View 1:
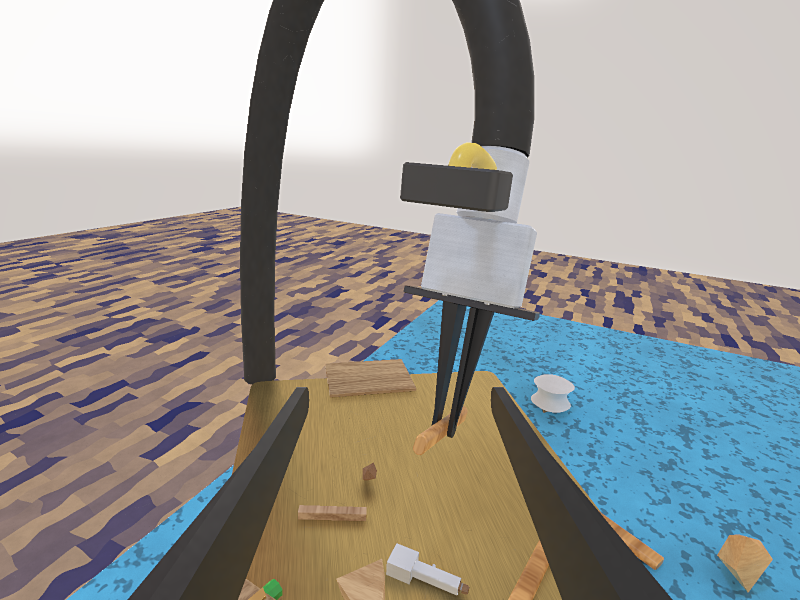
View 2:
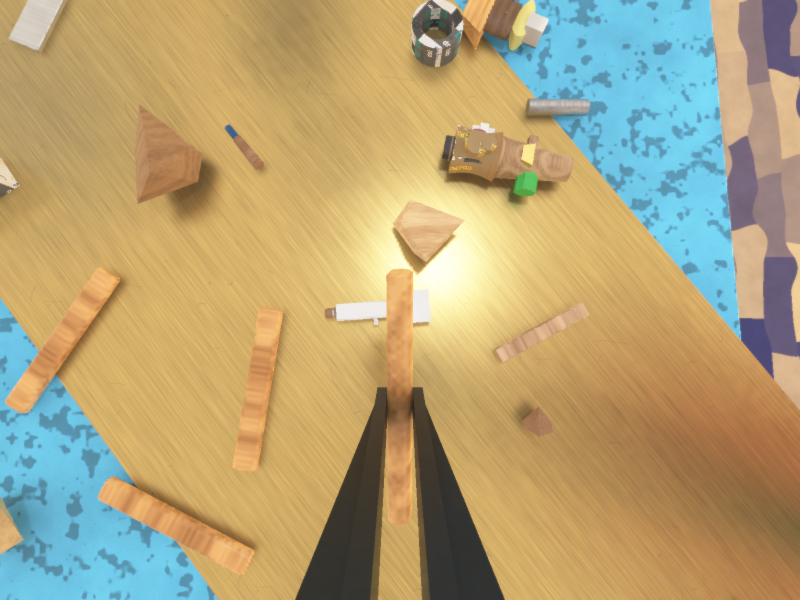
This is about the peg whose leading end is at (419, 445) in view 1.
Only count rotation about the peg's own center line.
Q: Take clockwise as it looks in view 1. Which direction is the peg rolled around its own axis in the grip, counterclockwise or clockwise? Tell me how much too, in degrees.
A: 8 degrees clockwise
